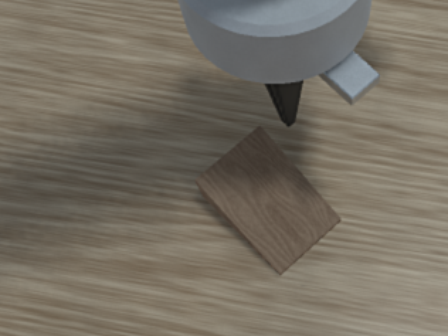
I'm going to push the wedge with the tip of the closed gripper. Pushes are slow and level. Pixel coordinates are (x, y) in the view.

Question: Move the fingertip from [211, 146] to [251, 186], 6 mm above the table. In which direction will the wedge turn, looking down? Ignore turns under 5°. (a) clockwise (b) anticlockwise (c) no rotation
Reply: c
